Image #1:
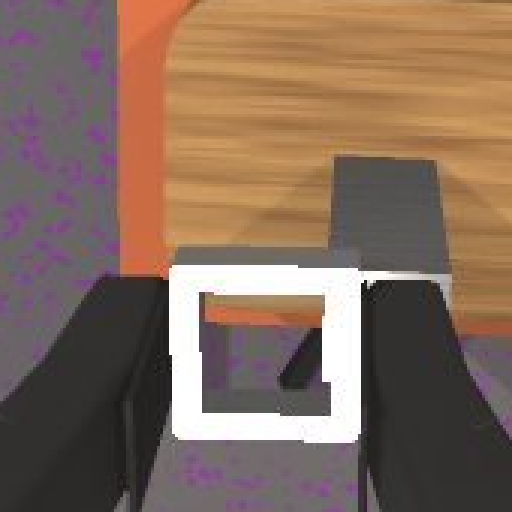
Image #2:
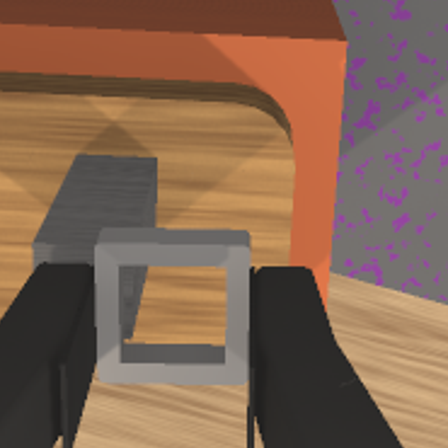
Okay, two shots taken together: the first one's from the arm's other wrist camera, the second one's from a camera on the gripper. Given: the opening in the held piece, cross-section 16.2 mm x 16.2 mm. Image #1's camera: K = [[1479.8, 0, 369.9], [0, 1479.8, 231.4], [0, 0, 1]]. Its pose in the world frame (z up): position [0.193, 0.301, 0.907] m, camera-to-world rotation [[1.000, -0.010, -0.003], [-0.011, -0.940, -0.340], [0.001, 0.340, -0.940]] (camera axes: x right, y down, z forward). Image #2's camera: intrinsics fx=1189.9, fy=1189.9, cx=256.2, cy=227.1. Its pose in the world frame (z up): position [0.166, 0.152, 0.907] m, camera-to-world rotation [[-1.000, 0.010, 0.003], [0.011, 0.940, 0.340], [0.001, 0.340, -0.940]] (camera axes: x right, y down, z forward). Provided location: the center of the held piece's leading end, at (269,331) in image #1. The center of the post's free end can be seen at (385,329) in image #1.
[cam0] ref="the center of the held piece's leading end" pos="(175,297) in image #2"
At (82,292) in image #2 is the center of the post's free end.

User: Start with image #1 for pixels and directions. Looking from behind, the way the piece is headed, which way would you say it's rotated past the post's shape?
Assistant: Counterclockwise.
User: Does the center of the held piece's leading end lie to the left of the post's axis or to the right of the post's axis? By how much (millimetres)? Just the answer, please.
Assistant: left, 14.7 mm
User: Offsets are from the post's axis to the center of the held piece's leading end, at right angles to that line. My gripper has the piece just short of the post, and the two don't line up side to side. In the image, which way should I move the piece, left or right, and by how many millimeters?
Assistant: Right, 14.7 mm
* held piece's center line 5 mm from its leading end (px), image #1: (266,347)
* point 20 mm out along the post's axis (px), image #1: (387,399)
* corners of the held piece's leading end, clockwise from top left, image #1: (175,243), (362,247), (359,415), (180,412)
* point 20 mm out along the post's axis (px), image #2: (63,347)
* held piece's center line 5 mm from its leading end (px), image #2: (173,310)
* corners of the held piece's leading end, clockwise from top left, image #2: (99,226), (250,229), (248,364), (103,362)
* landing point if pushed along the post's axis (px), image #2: (176,293)
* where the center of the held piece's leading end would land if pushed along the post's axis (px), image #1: (270,327)
